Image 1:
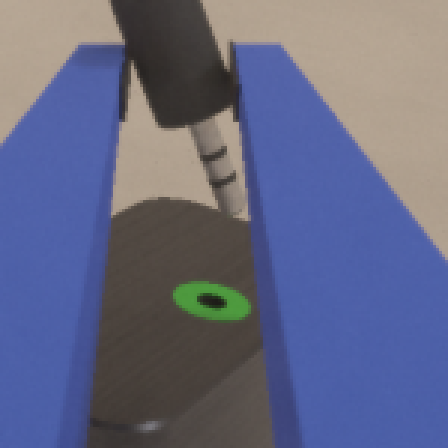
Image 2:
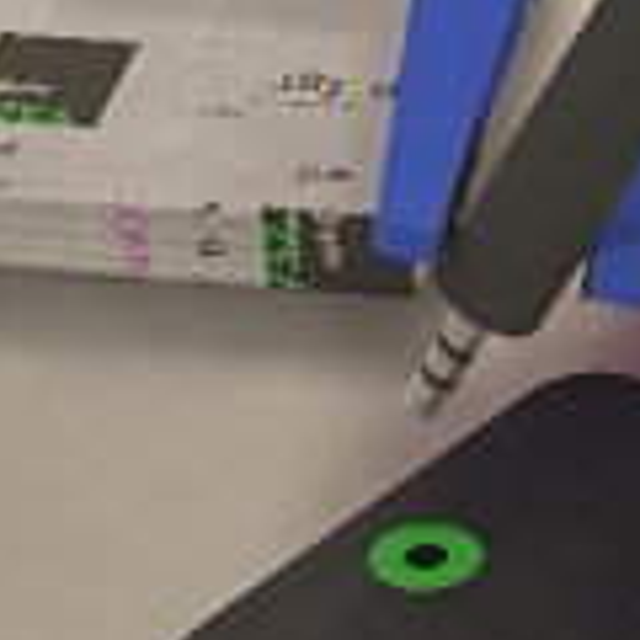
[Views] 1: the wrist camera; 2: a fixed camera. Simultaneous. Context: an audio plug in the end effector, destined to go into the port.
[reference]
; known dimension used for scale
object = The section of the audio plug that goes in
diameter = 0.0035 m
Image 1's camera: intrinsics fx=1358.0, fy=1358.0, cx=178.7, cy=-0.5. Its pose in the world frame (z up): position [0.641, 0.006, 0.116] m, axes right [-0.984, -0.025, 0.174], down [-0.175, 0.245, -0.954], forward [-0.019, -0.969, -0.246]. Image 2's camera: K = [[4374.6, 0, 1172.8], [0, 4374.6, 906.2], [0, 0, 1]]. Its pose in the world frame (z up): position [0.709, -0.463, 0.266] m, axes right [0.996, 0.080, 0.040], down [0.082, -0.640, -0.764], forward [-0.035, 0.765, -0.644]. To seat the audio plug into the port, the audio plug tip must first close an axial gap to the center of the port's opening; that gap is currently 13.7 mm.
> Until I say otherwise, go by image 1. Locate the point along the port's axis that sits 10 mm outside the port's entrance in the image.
(226, 229)
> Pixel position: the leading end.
(234, 210)
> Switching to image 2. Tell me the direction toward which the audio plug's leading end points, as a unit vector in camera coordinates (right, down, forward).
[-0.53, 0.64, 0.56]
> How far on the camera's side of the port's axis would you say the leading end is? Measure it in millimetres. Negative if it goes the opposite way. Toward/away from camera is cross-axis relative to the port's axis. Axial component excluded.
-2.7
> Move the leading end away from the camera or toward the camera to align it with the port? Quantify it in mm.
toward, 2.7 mm
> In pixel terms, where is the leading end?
(416, 410)
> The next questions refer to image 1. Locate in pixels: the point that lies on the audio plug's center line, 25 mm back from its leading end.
(165, 26)
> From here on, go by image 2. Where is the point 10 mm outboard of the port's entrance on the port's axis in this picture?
(417, 463)
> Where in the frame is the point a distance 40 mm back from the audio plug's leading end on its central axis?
(629, 68)
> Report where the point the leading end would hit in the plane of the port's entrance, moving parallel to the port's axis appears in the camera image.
(427, 539)
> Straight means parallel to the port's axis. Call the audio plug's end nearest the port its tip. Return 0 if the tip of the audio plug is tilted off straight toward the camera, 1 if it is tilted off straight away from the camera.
1
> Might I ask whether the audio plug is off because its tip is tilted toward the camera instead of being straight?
No
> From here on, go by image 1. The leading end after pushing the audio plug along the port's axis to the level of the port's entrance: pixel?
(214, 311)
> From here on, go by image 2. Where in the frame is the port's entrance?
(425, 556)
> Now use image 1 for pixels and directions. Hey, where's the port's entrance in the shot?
(211, 301)
